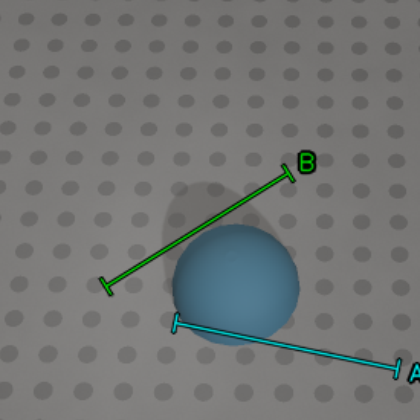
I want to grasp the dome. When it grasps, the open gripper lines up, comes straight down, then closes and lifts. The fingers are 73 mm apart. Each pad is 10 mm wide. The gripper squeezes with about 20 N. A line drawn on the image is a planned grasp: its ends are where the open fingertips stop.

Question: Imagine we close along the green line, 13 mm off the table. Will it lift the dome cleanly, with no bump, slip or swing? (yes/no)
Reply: no
